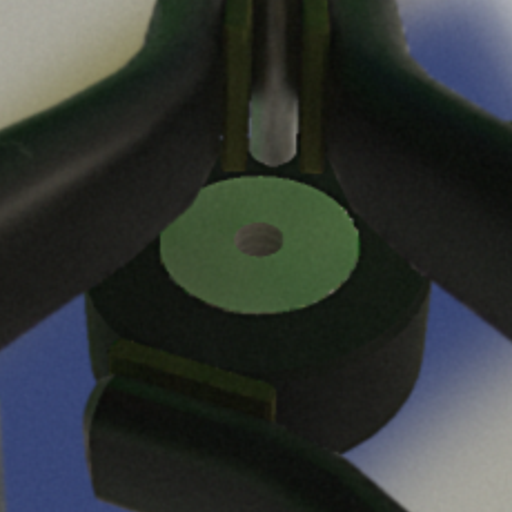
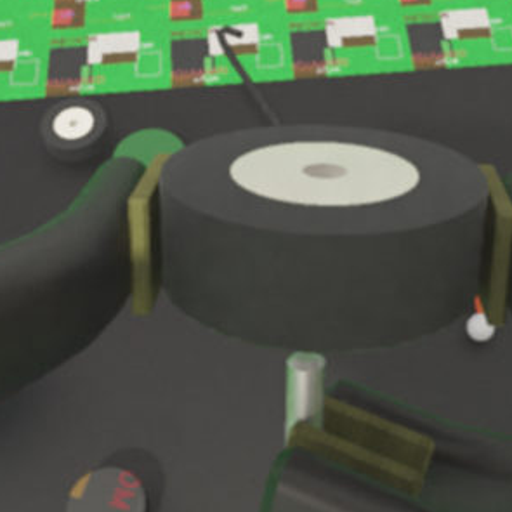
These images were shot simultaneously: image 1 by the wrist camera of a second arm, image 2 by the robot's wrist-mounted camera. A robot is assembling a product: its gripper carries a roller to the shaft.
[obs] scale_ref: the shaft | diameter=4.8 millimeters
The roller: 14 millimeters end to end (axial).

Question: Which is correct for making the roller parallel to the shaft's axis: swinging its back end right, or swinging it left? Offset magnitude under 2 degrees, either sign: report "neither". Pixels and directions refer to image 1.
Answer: neither

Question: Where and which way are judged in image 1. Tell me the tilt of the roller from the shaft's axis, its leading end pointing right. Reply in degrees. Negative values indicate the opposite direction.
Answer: 0

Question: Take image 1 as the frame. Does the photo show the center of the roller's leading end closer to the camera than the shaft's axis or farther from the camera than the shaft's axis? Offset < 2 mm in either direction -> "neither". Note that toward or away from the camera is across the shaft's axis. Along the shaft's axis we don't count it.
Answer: neither

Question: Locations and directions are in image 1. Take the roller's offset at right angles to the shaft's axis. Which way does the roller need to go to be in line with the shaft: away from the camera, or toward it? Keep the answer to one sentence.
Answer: It needs to go away from the camera.

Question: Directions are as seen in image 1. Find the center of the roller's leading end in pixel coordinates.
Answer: (259, 239)

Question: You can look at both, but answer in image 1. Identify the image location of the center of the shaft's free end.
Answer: (273, 156)

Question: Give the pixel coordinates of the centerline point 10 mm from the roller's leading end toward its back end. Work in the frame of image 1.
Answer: (257, 305)

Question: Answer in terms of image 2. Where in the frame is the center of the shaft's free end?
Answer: (306, 355)

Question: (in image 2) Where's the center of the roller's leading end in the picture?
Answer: (321, 276)

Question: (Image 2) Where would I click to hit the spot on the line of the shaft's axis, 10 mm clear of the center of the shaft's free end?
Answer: (308, 283)

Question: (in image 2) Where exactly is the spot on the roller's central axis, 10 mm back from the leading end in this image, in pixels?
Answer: (323, 200)

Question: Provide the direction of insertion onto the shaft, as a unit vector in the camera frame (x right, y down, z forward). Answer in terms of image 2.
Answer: [-0.04, 0.95, 0.30]

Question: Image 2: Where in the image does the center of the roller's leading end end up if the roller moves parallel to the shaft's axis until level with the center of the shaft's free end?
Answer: (318, 352)

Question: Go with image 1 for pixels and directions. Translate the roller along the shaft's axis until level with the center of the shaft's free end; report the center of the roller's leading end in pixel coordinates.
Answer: (260, 162)

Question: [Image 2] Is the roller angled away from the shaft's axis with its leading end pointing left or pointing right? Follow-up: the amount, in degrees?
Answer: 0 degrees
